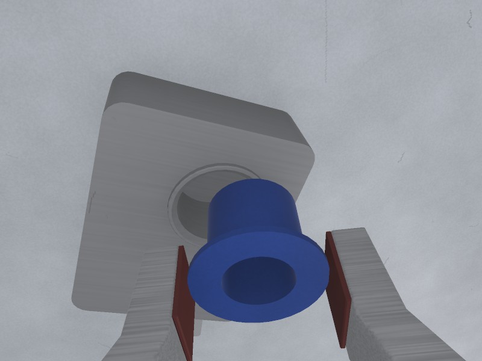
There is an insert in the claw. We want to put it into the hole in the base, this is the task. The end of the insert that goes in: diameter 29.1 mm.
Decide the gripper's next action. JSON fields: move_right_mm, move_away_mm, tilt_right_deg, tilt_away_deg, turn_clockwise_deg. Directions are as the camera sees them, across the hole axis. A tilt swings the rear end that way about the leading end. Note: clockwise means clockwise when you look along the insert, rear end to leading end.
{"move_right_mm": -10.3, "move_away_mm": 2.1, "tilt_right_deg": 8, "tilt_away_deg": -4, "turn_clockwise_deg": 0}
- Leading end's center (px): (252, 213)
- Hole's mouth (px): (220, 210)
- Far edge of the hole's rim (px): (228, 241)
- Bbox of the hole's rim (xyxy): [177, 174, 261, 243]
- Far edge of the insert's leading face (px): (259, 243)
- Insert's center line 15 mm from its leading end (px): (255, 247)
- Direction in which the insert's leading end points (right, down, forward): [-0.05, -0.62, 0.78]
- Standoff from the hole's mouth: 8.5 mm
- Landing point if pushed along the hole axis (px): (247, 198)
